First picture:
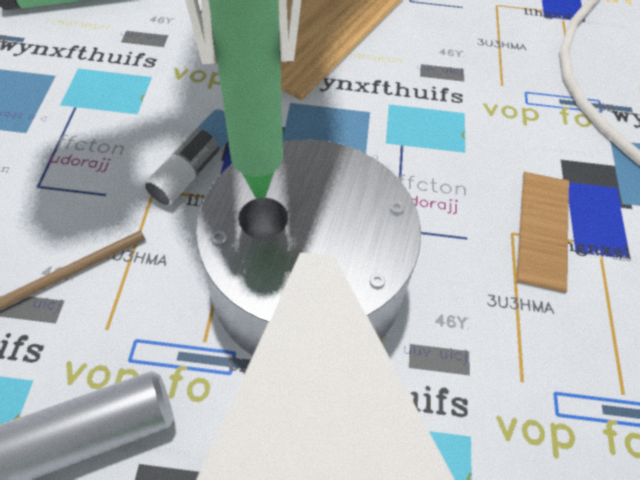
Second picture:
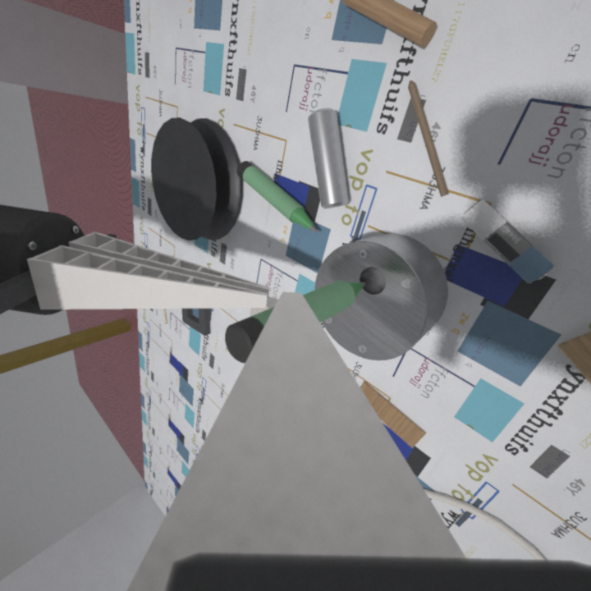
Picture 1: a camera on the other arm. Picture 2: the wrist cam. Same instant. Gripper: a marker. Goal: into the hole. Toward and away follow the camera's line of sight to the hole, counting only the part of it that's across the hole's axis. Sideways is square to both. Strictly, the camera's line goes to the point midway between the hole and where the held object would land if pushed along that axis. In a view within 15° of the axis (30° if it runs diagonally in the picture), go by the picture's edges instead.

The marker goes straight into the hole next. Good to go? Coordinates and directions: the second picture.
Yes. It's lined up and straight, so guide it straight in.
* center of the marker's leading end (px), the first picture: [261, 203]
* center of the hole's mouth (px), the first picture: [263, 217]
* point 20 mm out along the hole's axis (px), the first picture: [260, 182]
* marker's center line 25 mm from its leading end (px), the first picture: [256, 154]
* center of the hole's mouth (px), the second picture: [372, 280]
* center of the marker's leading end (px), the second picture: [364, 283]
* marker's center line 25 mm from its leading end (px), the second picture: [341, 294]
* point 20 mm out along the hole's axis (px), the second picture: [356, 288]
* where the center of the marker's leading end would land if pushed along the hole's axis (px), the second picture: [371, 280]
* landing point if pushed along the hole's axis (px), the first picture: [262, 218]
